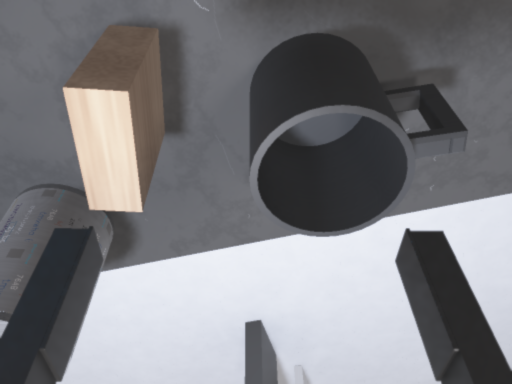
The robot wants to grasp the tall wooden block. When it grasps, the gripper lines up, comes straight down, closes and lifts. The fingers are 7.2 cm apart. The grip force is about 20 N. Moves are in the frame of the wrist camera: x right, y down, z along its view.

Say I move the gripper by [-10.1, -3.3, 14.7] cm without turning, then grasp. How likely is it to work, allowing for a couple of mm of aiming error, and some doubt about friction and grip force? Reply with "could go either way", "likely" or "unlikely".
unlikely
